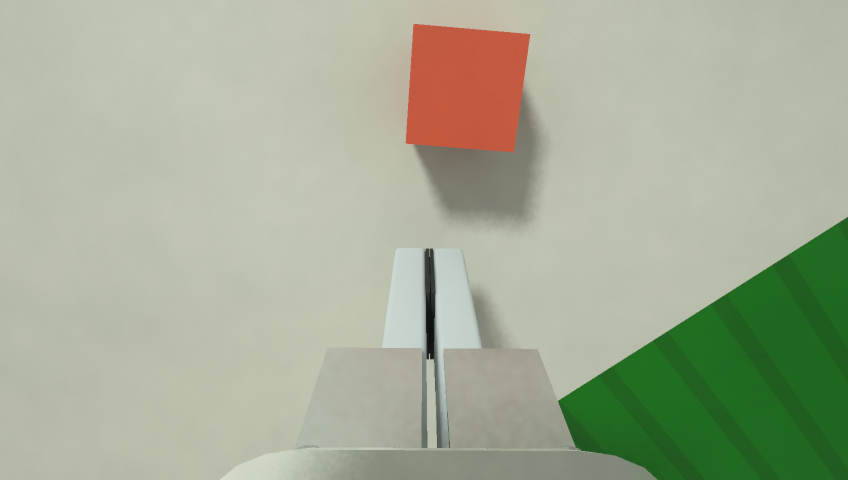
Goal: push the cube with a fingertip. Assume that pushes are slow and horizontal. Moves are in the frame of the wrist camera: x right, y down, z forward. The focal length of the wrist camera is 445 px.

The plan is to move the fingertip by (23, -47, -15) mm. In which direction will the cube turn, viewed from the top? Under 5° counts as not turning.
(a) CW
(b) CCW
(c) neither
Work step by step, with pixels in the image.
The push goes from (428, 278) to (503, 131).
In the image, it goes mostly up.
The center of mass is at (461, 91).
The push's line passes right of the center of mass.
Pushing up, right of the center of mass, turns it counterclockwise.
Answer: b

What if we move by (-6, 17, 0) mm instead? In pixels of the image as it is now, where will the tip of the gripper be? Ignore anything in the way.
(411, 327)
